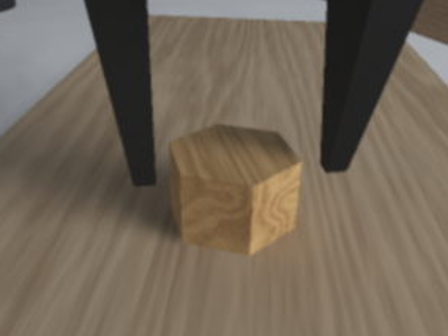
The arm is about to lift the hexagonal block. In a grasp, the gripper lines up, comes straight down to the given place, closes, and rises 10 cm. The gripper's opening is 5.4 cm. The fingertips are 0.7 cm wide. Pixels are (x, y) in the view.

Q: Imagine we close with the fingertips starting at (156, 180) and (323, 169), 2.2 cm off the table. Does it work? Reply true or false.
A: true
